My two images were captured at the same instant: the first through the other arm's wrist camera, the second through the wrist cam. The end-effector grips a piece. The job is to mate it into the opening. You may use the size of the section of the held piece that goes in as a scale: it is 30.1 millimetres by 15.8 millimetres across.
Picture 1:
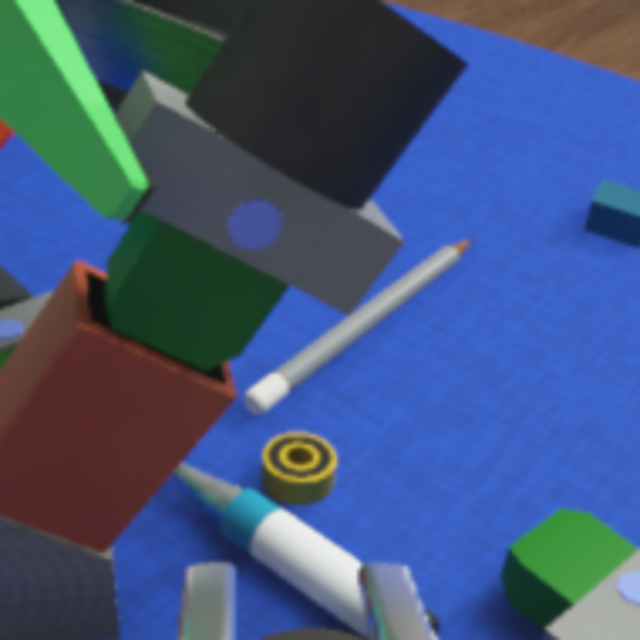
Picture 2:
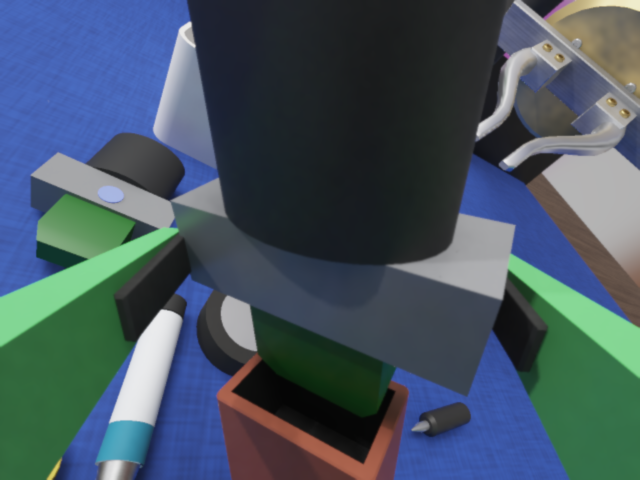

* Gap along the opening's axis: 1 mm
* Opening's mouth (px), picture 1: (156, 327)
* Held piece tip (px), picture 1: (155, 335)
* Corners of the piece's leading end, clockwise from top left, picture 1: (105, 300), (196, 341), (206, 370), (111, 328)
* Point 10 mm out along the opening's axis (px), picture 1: (182, 293)
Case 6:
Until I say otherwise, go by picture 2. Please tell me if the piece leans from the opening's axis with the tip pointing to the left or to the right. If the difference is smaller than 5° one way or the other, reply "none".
none
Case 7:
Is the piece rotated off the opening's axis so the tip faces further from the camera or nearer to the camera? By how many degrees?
6° further
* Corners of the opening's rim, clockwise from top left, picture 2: (279, 340), (395, 391), (363, 464), (230, 391)
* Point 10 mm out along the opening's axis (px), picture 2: (313, 360)
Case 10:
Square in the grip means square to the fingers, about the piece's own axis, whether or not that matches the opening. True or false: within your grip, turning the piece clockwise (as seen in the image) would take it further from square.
True
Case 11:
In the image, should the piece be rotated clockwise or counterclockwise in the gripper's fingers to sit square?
counterclockwise
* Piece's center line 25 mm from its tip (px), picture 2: (329, 298)
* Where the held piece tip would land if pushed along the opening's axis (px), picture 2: (328, 378)
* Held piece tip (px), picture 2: (329, 375)
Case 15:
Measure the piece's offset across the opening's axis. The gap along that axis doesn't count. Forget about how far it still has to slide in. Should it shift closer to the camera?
Yes
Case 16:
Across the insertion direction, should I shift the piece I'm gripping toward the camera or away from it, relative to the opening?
I should shift it toward the camera.
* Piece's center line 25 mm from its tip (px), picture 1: (219, 238)
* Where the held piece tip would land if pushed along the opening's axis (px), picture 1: (152, 338)
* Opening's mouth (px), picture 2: (313, 391)
